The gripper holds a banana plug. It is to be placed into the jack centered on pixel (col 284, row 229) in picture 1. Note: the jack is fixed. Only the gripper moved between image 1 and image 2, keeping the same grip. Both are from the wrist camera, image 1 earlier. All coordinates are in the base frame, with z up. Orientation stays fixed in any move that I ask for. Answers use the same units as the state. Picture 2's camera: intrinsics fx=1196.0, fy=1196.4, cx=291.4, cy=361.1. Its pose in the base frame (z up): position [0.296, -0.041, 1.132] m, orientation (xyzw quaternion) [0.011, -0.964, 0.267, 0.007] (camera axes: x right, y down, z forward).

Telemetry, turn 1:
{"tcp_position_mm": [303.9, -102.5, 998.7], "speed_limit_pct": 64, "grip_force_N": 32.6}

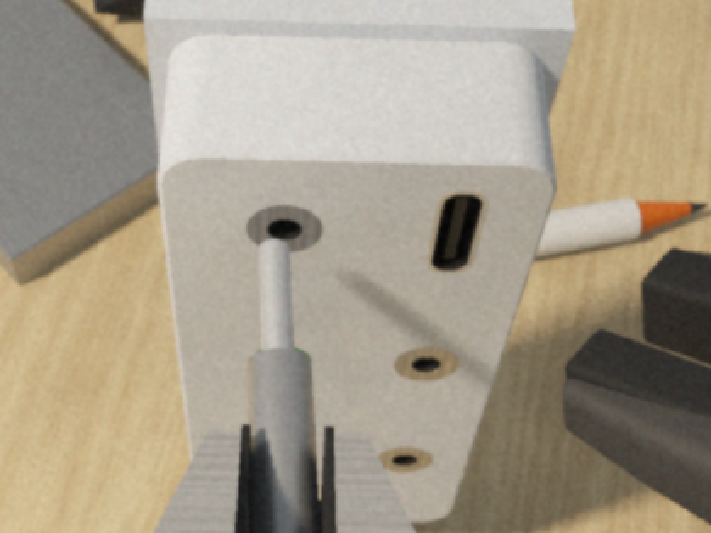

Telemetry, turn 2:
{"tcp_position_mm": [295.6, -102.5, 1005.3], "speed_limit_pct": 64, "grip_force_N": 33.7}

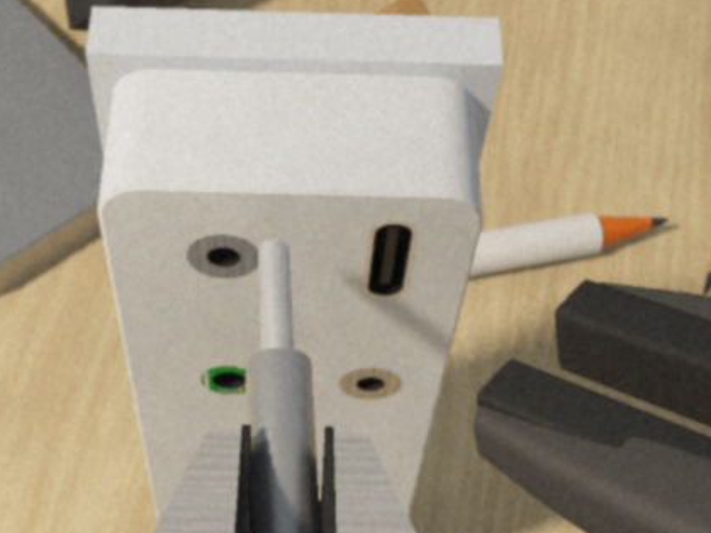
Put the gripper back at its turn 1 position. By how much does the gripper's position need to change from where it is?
[8.3, 0.0, -6.6]
